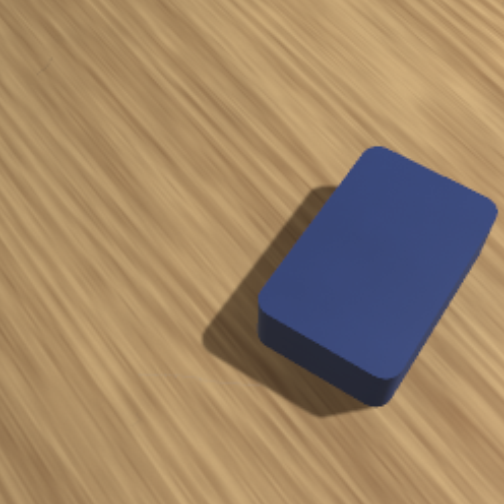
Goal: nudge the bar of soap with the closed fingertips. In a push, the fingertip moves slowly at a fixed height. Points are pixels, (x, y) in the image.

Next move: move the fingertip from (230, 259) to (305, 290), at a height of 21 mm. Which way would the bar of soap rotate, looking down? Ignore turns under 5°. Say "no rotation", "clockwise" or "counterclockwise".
counterclockwise
